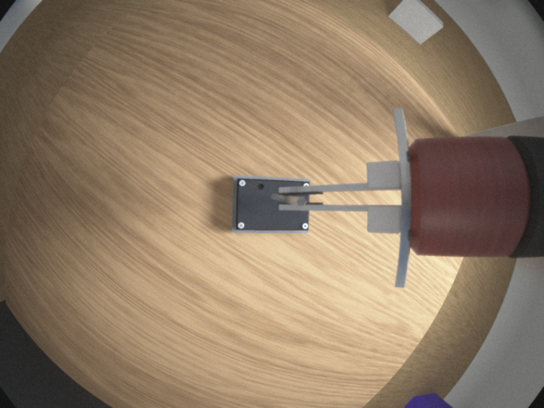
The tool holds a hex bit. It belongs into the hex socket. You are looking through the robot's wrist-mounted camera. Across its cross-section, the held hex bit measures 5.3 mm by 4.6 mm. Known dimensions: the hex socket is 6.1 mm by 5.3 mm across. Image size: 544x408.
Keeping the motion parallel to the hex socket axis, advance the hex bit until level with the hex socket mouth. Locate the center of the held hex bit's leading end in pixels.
[268, 197]
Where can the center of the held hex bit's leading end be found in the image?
[273, 196]
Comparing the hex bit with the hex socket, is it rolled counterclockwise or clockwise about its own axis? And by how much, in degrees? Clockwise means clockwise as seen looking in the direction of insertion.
Hard to tell from this view: somewhere between 12° clockwise and 36° counterclockwise. A closer look or another angle would help.
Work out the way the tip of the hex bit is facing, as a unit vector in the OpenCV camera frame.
[-0.17, -0.07, 0.98]
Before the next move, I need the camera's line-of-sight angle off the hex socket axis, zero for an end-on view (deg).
8°
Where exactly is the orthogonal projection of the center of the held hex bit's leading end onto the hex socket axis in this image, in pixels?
[264, 183]
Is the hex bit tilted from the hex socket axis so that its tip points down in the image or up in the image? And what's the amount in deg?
up, 4°
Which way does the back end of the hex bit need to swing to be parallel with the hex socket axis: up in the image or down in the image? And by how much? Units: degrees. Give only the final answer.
up, 4°
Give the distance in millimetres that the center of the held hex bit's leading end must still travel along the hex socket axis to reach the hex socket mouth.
Unclear from nearly end-on: roughly 15 to 38 mm. A look from the side would settle it.
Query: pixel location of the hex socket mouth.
[260, 186]
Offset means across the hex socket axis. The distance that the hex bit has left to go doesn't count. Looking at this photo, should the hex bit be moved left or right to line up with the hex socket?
It should be moved left.
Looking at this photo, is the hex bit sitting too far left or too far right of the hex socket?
It's sitting too far right.
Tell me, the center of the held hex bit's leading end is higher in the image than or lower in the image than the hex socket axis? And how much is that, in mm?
lower, 11.9 mm
